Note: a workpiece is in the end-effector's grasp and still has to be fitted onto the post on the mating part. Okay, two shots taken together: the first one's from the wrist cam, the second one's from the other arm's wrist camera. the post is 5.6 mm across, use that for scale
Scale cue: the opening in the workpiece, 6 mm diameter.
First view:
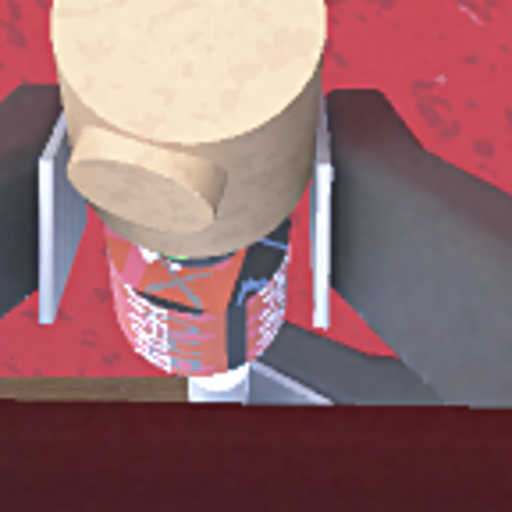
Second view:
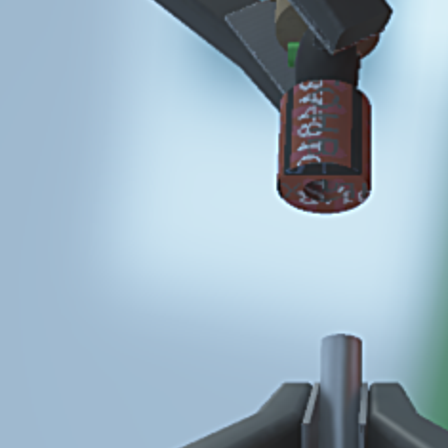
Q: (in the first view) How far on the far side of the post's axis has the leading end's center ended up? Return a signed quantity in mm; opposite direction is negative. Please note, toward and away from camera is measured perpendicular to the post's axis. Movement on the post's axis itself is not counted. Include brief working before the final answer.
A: The first view: leading end at (201, 295), post at (217, 360)
The second view: leading end at (323, 190), post at (341, 342)
Let g be the gap along the axis, d the offset away from the first view's camera, and s the offset to the right in the first view
s ≈ -1.2 mm
In the first view it looks 5.1 mm out along the axis: 0.32 g + 0.95 d + 0.01 s = 5.1
In the second view it looks 21.7 mm out along the axis: 0.91 g - 0.13 d + 0.39 s = 21.7
Solving: g = 24.0 mm, d = -2.7 mm
Answer: -2.7
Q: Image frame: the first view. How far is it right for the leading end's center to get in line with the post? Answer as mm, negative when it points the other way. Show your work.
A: Leading end at (201, 295), post at (217, 360)
Gap along the axis ≈ 23.9 mm
Pushed straight on, it lands at (205, 389)
Its miss has a component of 13.5 px left
Scale that way ≈ 11.11 px/mm
Offset = 13.5 / 11.11 = 1.2 mm
Answer: 1.2
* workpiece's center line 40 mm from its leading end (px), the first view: (190, 67)
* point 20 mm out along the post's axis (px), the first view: (215, 280)
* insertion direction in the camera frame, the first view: [-0.01, 0.50, 0.86]
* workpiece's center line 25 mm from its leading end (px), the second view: (327, 51)
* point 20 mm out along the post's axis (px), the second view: (343, 213)
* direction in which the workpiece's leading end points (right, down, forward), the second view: [0.00, 0.90, -0.43]
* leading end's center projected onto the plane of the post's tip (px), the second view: (319, 343)
